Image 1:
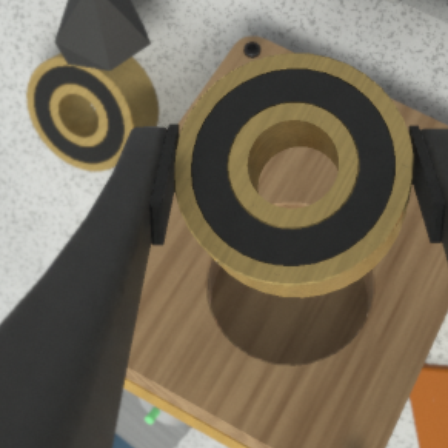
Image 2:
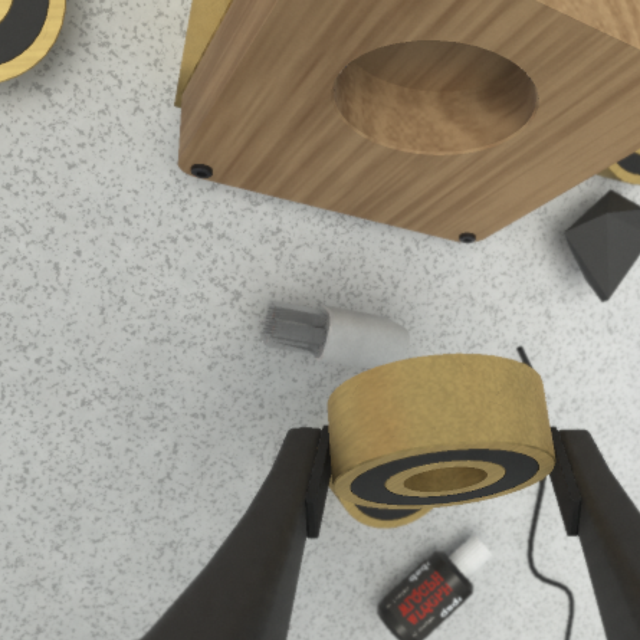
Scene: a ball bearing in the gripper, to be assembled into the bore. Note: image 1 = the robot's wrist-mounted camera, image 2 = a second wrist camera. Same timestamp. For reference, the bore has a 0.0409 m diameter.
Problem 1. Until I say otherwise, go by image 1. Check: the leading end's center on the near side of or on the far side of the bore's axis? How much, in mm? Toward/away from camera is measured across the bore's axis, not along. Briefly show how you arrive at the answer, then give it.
Image 1: leading end at (299, 186), bore at (291, 280)
Image 2: leading end at (436, 399), bore at (436, 104)
Let g be the gap along the axis, d the offset away from image 1's camera, and s the offset to the right in image 1
s ≈ 0.1 mm
In image 1 it looks 16.9 mm out along the axis: 0.33 g + 0.95 d = 16.9
In image 2 it looks 51.3 mm out along the axis: 0.86 g + 0.51 d - 0.06 s = 51.3
Solving: g = 61.8 mm, d = -3.7 mm
Final answer: near side, 3.7 mm
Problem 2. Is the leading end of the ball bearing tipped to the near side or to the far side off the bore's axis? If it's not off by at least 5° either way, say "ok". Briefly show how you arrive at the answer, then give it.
Leading end at (299, 186)
10 mm back along its center line: (295, 172)
If it were straight, that would be at (301, 162)
The difference has a component of 10.1 px to the near side
At about 5.21 px/mm, that's 10.1 / 5.21 = 1.9 mm
Its back end leans asin(1.9 / 10) = 11° that way, so its leading end points to the far side
Final answer: far side
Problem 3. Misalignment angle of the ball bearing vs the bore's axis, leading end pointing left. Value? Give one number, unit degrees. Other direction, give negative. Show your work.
Leading end at (299, 186)
10 mm back along its center line: (295, 172)
If it were straight, that would be at (301, 162)
The difference has a component of 5.1 px left
At about 5.81 px/mm, that's 5.1 / 5.81 = 0.9 mm
Its back end leans asin(0.9 / 10) = 5° that way, so its leading end points right
Final answer: -5
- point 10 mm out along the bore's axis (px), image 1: (292, 266)
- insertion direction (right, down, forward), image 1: [-0.08, 0.50, 0.86]
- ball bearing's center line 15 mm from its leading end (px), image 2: (445, 476)
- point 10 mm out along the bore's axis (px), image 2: (435, 150)
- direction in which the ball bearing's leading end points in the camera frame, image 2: [-0.13, -0.93, 0.34]
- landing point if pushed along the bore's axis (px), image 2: (437, 95)
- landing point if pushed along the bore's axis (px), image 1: (290, 293)
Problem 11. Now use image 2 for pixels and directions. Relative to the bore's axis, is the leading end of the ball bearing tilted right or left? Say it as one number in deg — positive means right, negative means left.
-6
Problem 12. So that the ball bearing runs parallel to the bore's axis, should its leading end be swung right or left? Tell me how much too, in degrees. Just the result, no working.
right, 6°
